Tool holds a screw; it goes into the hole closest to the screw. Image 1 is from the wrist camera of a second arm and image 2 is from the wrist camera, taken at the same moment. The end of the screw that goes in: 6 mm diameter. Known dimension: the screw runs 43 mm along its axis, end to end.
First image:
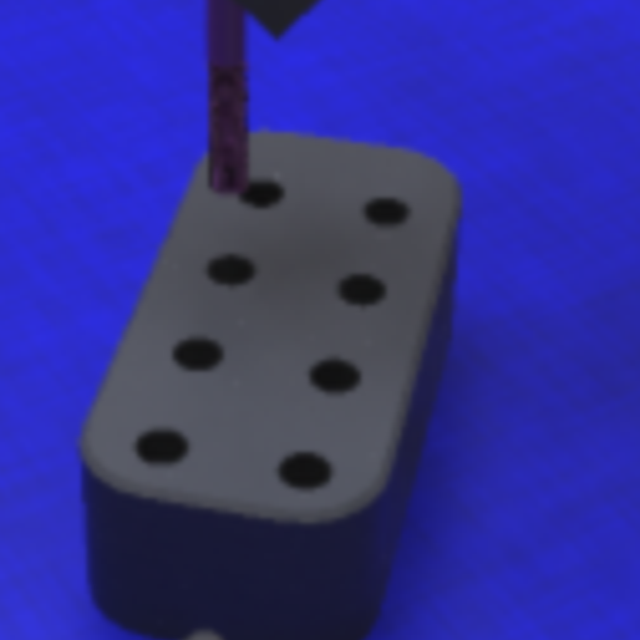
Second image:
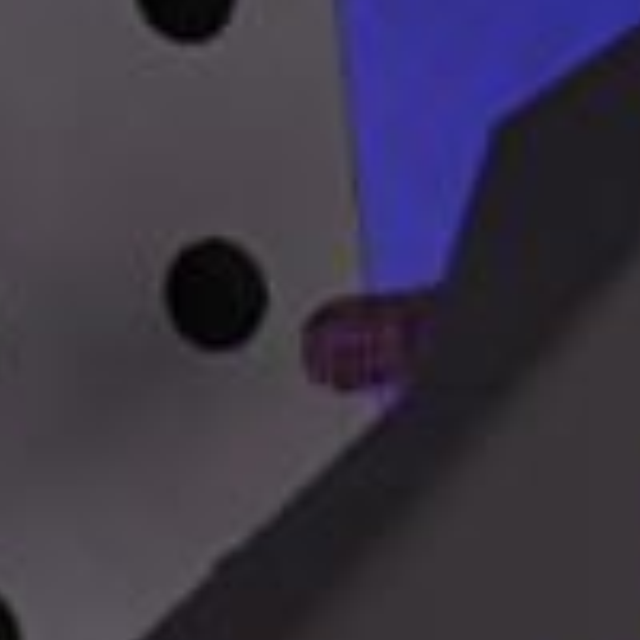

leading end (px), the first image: (228, 185)
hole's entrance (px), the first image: (231, 270)
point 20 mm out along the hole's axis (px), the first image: (231, 161)
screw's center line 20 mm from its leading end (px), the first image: (227, 73)
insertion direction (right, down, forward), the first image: [0.00, 0.80, 0.60]
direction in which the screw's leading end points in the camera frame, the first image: [0.01, 0.79, 0.61]
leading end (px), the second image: (339, 347)
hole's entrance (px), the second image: (216, 295)
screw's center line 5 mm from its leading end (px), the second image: (382, 342)
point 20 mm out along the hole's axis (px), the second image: (374, 271)
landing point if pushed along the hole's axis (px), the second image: (243, 357)
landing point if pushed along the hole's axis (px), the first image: (228, 252)
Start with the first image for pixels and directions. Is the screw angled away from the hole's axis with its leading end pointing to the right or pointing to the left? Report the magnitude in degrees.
0.6 deg right
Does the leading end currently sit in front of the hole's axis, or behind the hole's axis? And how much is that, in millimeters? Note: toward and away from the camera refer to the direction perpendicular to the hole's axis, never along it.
4.4 mm behind
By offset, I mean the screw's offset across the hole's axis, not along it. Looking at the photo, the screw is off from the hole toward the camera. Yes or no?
No
